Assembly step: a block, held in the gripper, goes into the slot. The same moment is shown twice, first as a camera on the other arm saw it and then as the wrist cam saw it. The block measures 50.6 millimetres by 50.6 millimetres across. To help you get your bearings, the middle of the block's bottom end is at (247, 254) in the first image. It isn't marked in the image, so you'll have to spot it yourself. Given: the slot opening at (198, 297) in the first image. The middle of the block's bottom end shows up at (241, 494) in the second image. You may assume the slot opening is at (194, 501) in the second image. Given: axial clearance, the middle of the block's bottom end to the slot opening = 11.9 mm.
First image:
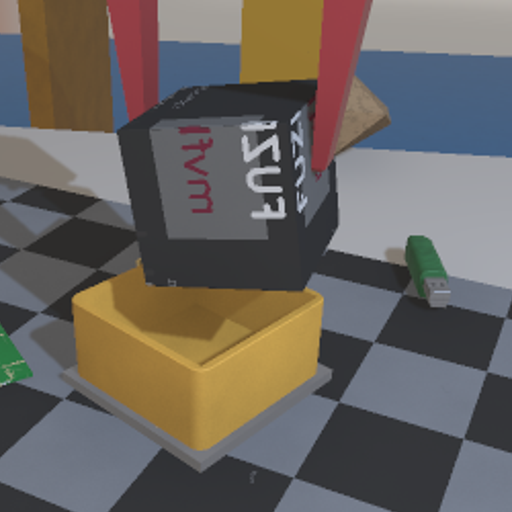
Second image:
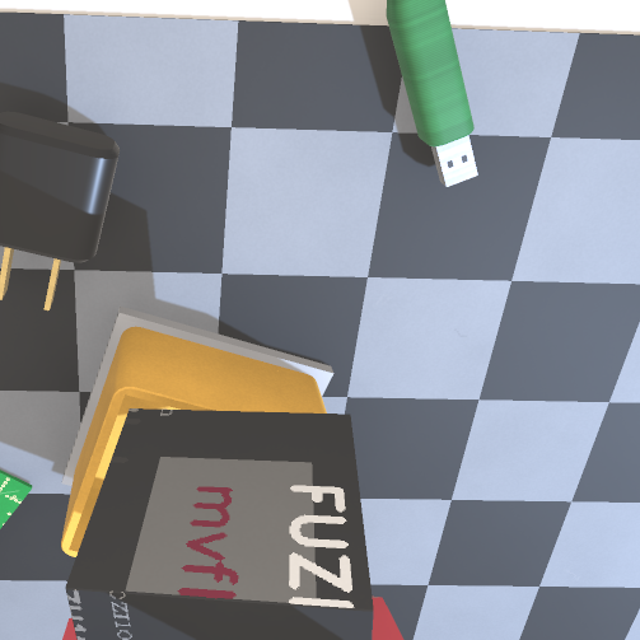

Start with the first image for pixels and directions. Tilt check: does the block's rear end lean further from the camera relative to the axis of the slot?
yes
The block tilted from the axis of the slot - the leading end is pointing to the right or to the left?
right
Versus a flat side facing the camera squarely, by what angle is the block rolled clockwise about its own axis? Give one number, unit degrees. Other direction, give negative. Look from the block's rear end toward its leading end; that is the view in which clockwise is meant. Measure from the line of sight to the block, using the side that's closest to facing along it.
21
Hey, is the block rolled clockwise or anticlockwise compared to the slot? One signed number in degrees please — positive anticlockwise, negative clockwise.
23
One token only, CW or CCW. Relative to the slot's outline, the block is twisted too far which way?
CCW
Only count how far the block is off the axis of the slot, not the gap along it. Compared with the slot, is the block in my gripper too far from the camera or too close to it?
It's too far from the camera.
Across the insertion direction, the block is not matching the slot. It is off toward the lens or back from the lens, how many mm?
Back from the lens, 8.3 mm.
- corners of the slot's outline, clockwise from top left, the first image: (77, 297), (196, 244), (317, 296), (200, 366)
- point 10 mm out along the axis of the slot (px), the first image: (198, 270)
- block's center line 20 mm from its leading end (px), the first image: (239, 196)
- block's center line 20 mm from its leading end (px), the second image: (235, 561)
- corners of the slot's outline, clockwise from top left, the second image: (124, 394), (331, 449), (253, 591), (68, 549)
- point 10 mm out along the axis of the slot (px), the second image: (195, 530)
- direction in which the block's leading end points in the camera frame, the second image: [0.14, -0.43, 0.89]
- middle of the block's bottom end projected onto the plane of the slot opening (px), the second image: (237, 461)
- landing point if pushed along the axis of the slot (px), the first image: (245, 285)
